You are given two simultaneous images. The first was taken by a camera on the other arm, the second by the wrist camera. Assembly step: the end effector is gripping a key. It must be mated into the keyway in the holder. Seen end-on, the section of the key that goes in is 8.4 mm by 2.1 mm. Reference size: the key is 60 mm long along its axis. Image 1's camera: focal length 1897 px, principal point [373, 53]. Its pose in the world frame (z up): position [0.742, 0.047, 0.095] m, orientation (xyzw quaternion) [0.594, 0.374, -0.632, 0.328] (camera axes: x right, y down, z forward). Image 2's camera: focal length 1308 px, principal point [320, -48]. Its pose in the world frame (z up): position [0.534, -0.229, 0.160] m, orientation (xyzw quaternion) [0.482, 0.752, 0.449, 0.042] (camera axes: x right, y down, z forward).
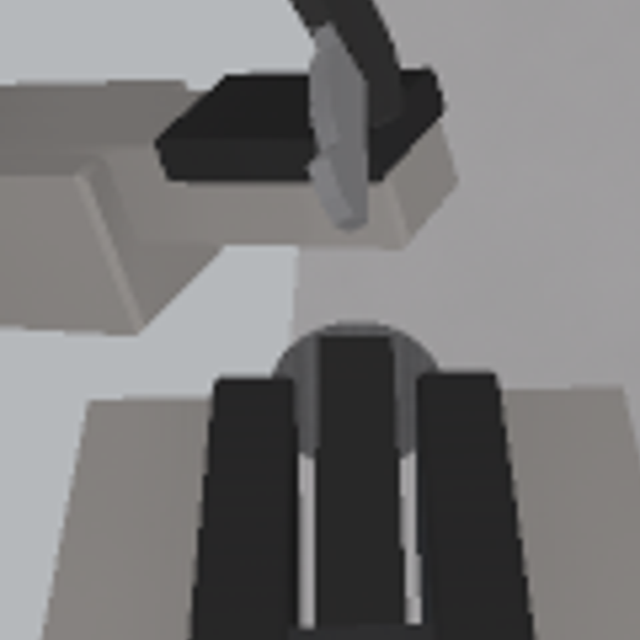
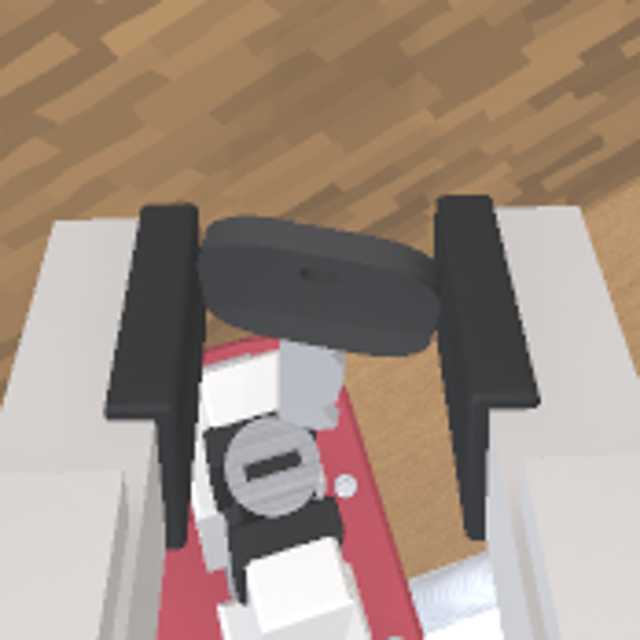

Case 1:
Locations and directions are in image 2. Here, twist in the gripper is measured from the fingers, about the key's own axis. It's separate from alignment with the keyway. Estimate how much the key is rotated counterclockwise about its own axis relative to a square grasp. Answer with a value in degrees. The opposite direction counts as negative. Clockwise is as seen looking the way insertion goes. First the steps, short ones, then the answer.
Across its tip, its midline runs from [300, 418] to [319, 422]
Square in the fingers, that would run from [300, 420] to [319, 420]
So it's rolled about 12° clockwise
Answer: -12

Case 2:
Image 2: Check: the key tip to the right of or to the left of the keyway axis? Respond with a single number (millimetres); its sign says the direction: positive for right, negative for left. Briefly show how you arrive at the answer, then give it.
Tip at [310, 420], keyway at [273, 465]
Gap along the axis ≈ 22.0 mm
Pushed straight in, it lands at [306, 464]
Its miss has a component of 33.9 px right
Scale that way ≈ 6.66 px/mm
Offset = 33.9 / 6.66 = 5.1 mm
Answer: 5.1

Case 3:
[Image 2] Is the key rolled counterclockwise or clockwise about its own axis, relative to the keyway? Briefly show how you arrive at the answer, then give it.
Across its tip, its midline runs from [300, 418] to [319, 422]
Matched to the keyway, that would run from [301, 423] to [318, 417]
So it's rolled about 27° clockwise
Answer: Clockwise
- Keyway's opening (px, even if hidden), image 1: [356, 397]
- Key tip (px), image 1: [337, 209]
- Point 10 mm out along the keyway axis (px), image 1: [354, 328]
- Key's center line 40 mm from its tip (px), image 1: [336, 28]
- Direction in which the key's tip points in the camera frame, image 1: [0.02, 0.42, -0.91]
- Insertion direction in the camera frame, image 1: [0.02, 0.42, -0.91]
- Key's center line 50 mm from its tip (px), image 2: [319, 278]
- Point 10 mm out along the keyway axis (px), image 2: [272, 446]
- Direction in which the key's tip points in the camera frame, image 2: [-0.03, 0.59, 0.81]
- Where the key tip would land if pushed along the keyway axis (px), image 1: [338, 346]
